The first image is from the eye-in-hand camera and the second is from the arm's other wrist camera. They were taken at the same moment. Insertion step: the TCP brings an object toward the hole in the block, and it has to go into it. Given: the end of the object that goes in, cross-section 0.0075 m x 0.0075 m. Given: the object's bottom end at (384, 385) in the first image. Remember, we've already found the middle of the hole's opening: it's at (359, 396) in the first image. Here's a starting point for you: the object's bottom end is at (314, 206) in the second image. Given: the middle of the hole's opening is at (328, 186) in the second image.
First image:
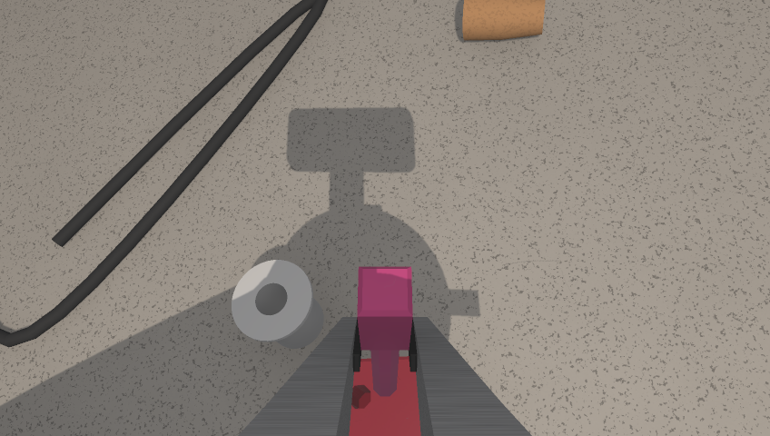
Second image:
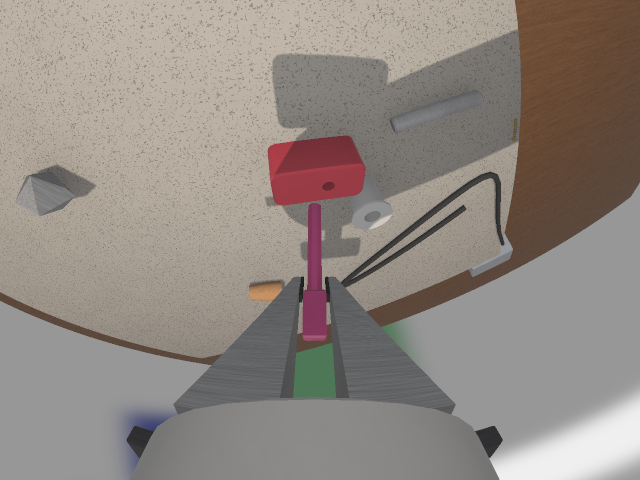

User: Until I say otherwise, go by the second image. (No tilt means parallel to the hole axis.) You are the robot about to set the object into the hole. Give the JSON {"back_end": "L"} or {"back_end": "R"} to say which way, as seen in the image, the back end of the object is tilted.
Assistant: {"back_end": "L"}
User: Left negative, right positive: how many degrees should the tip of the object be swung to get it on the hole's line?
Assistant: -11°
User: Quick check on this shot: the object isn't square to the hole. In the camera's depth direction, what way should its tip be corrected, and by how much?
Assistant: Away from the camera, 3°
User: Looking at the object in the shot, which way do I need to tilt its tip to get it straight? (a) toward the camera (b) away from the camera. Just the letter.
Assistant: b
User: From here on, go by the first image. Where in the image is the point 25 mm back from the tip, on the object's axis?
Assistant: (384, 362)
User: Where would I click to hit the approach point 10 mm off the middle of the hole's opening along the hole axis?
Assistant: (353, 392)
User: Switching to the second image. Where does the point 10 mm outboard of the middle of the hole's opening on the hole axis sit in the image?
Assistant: (332, 198)
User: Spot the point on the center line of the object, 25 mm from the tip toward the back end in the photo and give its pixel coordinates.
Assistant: (314, 243)
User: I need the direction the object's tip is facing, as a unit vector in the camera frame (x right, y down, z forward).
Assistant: [0.00, -0.86, 0.52]
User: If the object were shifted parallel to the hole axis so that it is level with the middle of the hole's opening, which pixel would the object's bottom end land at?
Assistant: (310, 190)
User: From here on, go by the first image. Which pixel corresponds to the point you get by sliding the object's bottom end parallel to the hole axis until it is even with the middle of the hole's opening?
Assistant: (391, 391)
